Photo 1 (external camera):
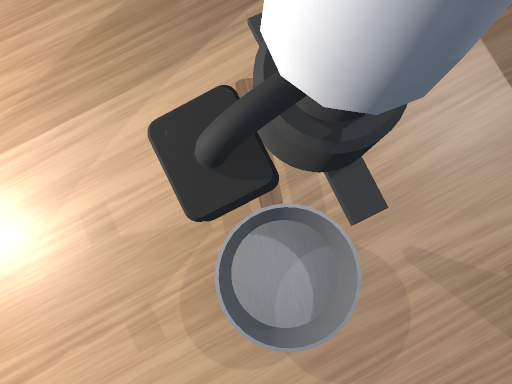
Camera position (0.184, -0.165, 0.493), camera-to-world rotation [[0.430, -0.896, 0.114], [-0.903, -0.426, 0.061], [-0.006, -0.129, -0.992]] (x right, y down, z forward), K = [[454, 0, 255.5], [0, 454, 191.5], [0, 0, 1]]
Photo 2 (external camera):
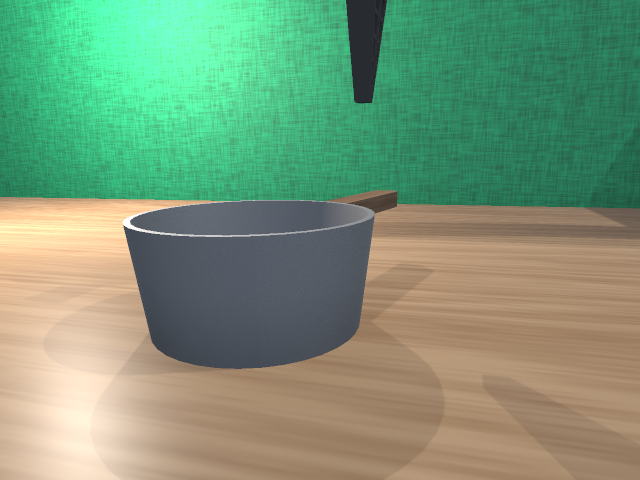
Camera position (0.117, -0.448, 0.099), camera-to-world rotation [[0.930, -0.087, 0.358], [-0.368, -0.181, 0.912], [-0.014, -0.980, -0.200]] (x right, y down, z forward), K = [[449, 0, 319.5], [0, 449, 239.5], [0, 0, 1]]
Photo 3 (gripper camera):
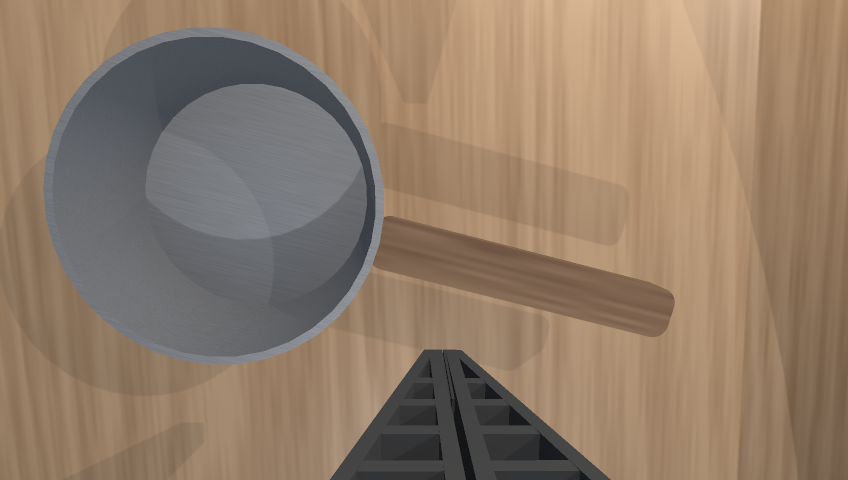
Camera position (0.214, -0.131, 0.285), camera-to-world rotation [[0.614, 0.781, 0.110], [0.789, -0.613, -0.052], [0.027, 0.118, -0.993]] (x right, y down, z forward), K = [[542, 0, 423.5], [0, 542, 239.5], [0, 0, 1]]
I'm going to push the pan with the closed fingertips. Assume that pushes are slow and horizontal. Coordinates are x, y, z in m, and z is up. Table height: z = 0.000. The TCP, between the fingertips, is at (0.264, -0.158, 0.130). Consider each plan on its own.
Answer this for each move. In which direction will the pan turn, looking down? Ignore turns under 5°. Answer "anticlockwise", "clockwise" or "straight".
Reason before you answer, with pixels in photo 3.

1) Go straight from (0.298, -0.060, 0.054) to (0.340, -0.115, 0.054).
Center of mass: (262, 202)
Path: (657, 227) to (611, 376)
Looking along the push, its line passes 0.175 m left of the center of mass.
Pushing on the left turns it clockwise.
Answer: clockwise

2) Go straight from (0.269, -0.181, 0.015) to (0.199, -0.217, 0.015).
Center of mass: (262, 202)
Path: (399, 320) to (255, 257)
Looking along the push, its line passes 0.028 m left of the center of mass.
Pushing on the left turns it clockwise.
Answer: clockwise

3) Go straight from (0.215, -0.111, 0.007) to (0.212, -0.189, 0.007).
Center of mass: (262, 202)
Path: (441, 152) to (318, 240)
Looking along the push, its line passes 0.030 m left of the center of mass.
Pushing on the left turns it clockwise.
Answer: clockwise
